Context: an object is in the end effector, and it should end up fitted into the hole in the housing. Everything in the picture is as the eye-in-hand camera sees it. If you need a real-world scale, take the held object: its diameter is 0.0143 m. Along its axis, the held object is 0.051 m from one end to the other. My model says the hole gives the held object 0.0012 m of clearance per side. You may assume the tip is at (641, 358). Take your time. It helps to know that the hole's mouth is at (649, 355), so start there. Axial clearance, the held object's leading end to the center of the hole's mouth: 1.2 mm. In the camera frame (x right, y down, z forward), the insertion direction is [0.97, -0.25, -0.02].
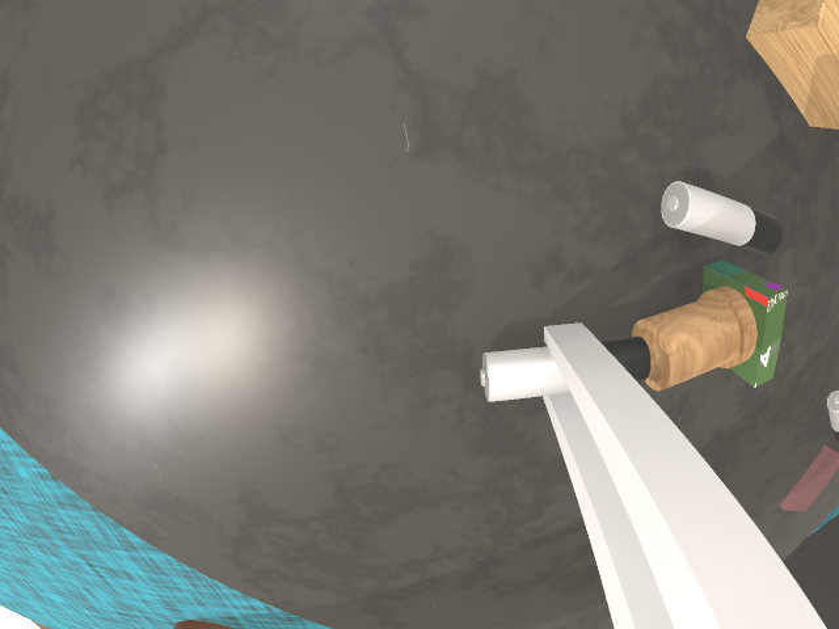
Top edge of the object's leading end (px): (637, 336)
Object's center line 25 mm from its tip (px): (567, 368)
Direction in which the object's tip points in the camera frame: [1.00, -0.09, -0.04]
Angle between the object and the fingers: 90°
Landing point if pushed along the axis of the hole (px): (644, 357)
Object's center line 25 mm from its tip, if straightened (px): (570, 382)
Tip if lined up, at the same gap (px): (646, 356)
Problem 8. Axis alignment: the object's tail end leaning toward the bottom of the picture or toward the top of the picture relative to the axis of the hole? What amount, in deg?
10° up
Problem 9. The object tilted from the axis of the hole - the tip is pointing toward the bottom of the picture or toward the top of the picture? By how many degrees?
10° down
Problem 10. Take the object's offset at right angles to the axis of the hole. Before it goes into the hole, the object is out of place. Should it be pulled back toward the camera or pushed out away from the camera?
Pulled back
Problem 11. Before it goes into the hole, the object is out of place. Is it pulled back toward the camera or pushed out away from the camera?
Pushed out
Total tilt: 10°
